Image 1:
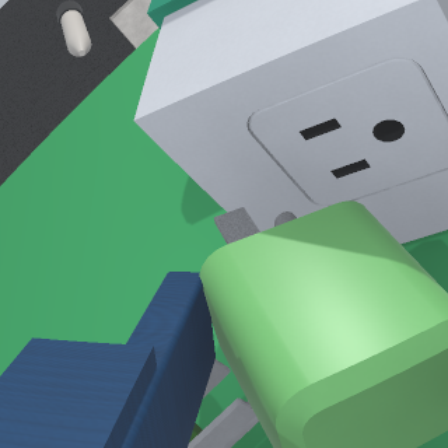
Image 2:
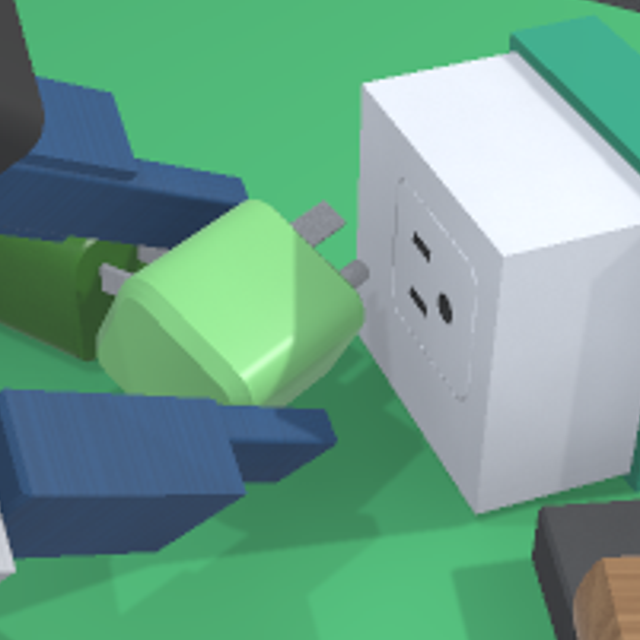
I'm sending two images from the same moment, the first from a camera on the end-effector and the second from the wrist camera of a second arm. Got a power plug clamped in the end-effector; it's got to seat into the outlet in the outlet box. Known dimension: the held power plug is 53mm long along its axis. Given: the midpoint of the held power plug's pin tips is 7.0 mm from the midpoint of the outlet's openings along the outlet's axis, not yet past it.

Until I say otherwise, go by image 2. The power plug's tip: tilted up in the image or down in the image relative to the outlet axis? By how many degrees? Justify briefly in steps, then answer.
Tip at [340, 248]
50 mm back along its center line: [172, 371]
If it were straight, that would be at [98, 304]
The difference has a component of 81.9 px down in the image
At about 5.34 px/mm, that's 81.9 / 5.34 = 15.3 mm
Its rear end leans asin(15.3 / 50) = 18° that way, so its tip points up in the image
=> Up, 18°

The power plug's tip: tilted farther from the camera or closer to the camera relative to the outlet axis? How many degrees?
Farther, 25°

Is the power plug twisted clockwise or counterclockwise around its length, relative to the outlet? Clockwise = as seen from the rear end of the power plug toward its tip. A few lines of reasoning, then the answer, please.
Across its tip, its midline runs from [312, 220] to [369, 277]
Matched to the outlet, that would run from [308, 233] to [374, 264]
So it's rolled about 26° clockwise
=> Clockwise

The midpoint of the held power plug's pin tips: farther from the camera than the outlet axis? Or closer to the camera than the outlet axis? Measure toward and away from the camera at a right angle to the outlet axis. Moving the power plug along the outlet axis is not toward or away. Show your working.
Image 2: tip at [340, 248], outlet at [431, 289]
Image 1: tip at [257, 229], outlet at [360, 141]
Let g be the gap along the axis, d the offset away from image 2's camera, and s the offset downward in image 2
s ≈ -11.6 mm
In image 2 it looks 15.4 mm out along the axis: 0.93 g + 0.36 d + 0.01 s = 15.4
In image 1 it looks -21.8 mm across the axis (right is positive): -0.45 d + 0.89 s = -21.8
Solving: g = 6.8 mm, d = 25.5 mm
=> Farther
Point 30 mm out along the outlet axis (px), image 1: [368, 279]
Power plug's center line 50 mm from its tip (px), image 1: [383, 409]
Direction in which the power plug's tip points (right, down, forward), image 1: [-0.48, -0.42, 0.77]
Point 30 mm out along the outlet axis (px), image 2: [278, 326]
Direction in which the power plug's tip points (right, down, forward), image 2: [0.66, -0.48, 0.57]
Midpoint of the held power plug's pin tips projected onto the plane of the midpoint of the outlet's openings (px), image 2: [373, 241]
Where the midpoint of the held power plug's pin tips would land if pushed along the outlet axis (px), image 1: [259, 202]
